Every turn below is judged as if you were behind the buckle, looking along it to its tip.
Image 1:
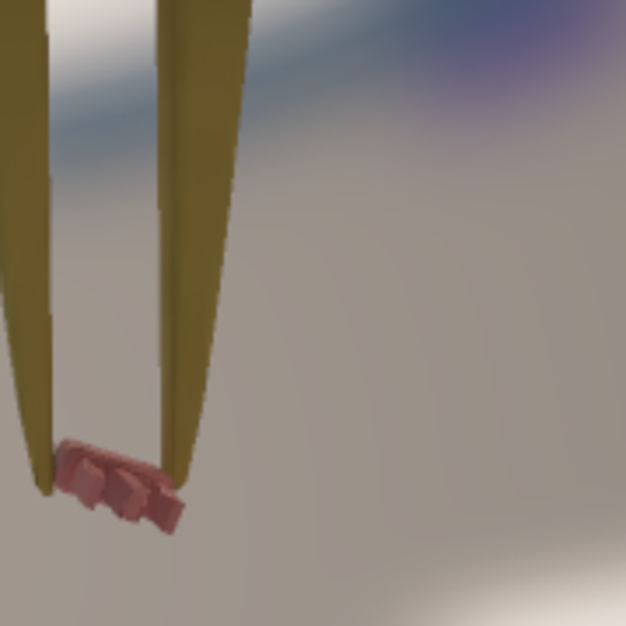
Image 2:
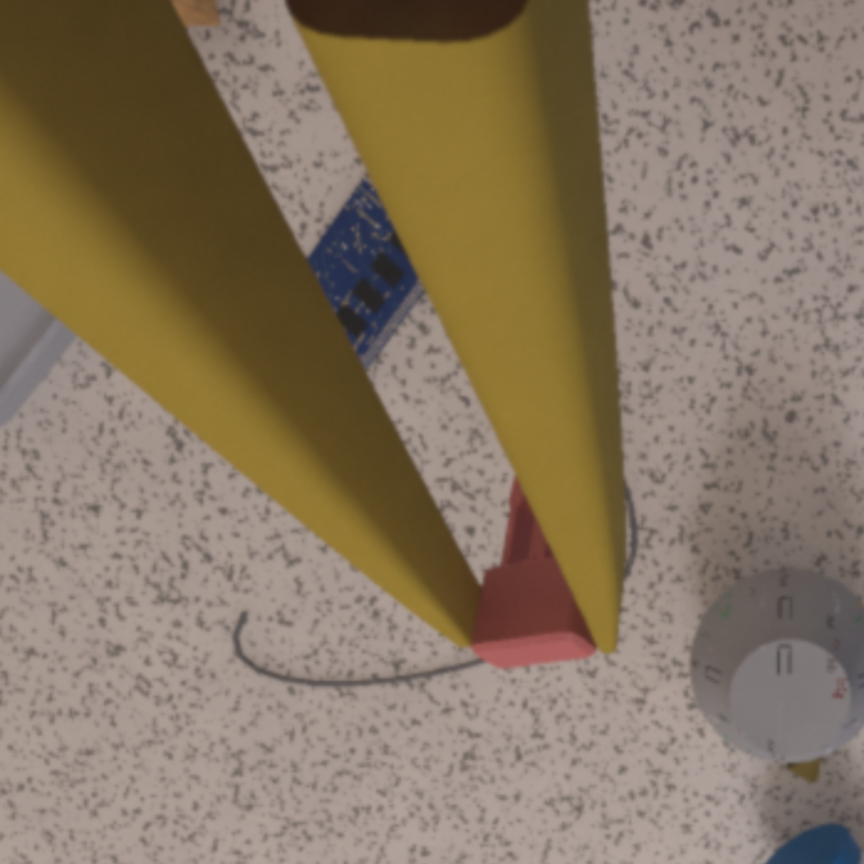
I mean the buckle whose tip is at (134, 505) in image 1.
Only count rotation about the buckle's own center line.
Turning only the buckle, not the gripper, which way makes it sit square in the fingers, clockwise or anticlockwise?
Clockwise
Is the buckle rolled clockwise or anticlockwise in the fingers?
Anticlockwise
